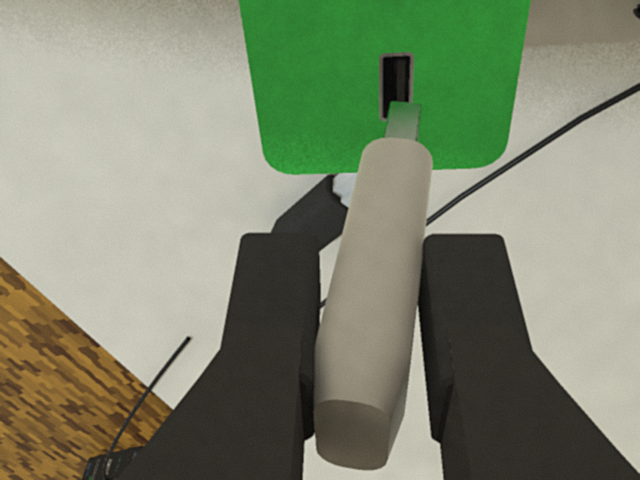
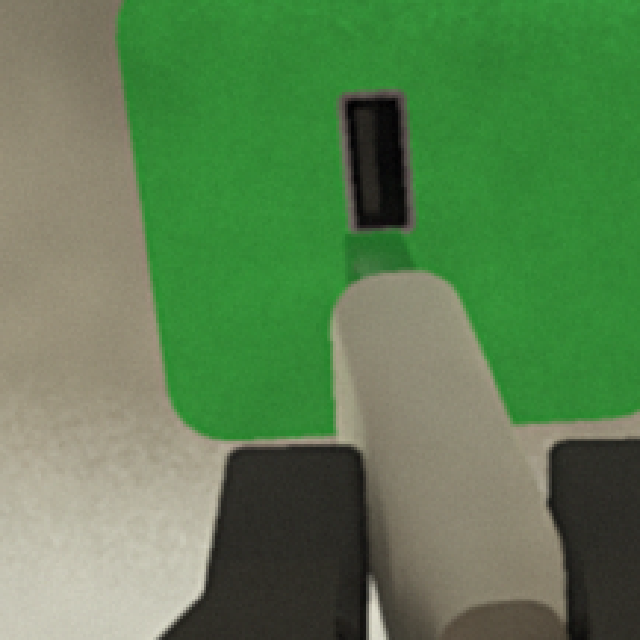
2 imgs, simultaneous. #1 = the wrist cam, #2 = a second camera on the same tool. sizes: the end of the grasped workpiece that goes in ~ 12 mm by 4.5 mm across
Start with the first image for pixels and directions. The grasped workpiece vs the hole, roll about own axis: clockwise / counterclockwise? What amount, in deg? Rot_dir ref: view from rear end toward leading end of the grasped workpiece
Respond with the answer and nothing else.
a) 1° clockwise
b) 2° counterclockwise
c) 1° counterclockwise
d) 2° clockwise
d
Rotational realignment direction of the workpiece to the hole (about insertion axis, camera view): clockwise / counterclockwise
counterclockwise
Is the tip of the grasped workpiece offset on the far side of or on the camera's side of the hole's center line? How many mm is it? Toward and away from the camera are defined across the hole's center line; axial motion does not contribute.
camera's side, 3.3 mm
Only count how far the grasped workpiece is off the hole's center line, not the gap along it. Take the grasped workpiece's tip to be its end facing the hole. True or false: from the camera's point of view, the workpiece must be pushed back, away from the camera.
True
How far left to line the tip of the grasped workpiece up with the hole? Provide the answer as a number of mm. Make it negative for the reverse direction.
0.4
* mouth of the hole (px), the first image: x=396, y=88
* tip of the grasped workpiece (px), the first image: x=403, y=136
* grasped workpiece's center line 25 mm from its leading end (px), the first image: x=383, y=251
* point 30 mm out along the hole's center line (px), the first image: x=406, y=194
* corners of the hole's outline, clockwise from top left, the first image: x=382, y=56, x=410, y=55, x=408, y=117, x=382, y=118
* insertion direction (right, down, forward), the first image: [0.04, -0.69, 0.72]
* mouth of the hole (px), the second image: x=377, y=163
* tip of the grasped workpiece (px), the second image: x=375, y=301
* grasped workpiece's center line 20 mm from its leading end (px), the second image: x=415, y=425
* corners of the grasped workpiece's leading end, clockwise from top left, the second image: x=343, y=232, x=401, y=227, x=405, y=367, x=349, y=372
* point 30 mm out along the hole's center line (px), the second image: x=369, y=318
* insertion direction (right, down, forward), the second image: [0.00, -0.45, 0.89]
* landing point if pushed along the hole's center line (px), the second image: x=379, y=199
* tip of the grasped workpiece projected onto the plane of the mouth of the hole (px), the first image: x=396, y=70
